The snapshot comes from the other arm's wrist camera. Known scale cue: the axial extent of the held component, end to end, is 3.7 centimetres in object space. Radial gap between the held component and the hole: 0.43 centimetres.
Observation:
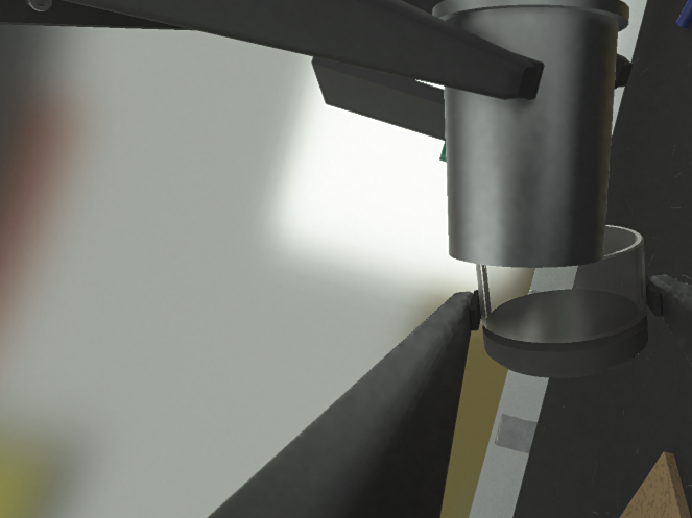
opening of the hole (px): (557, 241)
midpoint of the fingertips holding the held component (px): (583, 78)
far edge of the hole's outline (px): (554, 226)
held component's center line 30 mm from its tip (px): (528, 60)
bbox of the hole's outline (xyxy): [480, 225, 636, 262]
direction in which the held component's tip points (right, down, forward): [-0.01, 0.99, 0.14]
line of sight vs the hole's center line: 77°
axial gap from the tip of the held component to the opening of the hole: 6.5 mm
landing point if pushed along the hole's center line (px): (529, 292)
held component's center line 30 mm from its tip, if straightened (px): (508, 59)
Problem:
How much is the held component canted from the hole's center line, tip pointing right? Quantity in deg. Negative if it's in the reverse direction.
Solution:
-6
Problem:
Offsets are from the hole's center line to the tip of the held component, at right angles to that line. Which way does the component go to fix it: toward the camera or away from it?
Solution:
Away from the camera, 34.6 mm.
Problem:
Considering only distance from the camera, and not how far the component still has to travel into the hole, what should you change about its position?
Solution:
Move it farther from the camera
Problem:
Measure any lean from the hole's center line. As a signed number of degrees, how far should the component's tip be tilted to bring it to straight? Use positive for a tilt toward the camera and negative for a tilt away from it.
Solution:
-5°
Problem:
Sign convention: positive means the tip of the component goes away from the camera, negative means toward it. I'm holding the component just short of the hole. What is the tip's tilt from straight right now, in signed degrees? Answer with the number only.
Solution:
-5
